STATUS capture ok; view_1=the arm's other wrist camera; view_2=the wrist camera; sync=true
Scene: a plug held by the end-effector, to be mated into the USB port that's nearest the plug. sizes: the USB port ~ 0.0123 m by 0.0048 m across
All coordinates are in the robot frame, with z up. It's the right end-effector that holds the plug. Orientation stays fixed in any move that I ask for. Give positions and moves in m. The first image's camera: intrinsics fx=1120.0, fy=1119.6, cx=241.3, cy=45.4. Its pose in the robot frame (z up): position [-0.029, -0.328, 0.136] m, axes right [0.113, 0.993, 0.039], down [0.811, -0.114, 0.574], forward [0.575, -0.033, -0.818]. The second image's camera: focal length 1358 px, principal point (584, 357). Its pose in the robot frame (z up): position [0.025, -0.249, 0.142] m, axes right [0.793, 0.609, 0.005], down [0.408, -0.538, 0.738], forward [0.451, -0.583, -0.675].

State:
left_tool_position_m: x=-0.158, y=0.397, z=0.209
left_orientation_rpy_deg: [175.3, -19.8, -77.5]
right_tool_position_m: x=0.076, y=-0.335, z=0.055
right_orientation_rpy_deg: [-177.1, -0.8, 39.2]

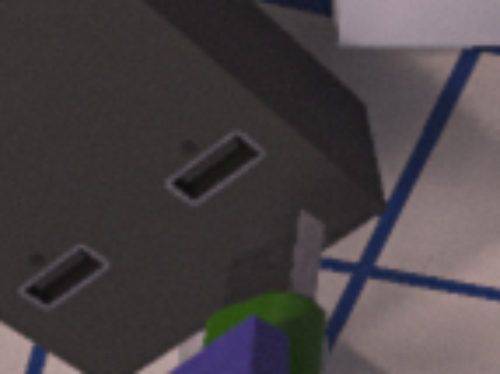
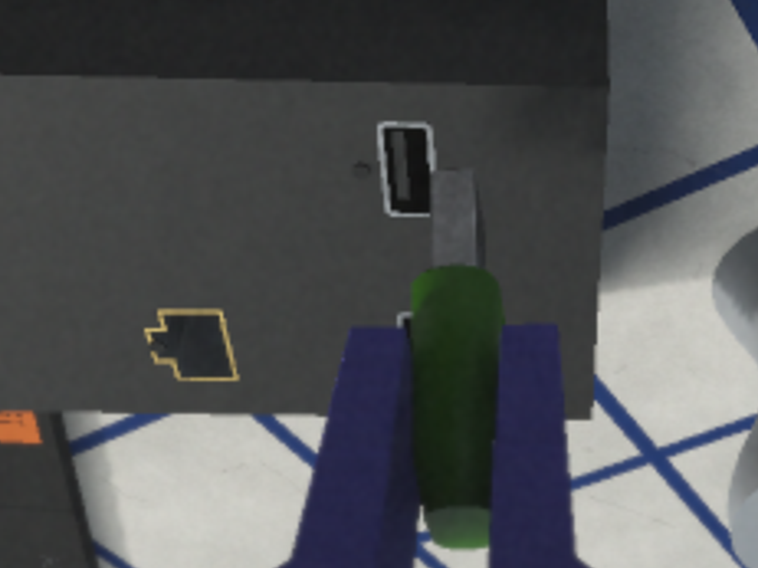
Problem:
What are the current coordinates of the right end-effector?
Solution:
x=0.076, y=-0.335, z=0.055
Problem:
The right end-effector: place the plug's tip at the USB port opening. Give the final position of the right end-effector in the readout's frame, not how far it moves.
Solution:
x=0.074, y=-0.343, z=0.045
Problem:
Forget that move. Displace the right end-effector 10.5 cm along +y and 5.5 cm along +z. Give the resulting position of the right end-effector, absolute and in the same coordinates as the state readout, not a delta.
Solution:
x=0.076, y=-0.230, z=0.110
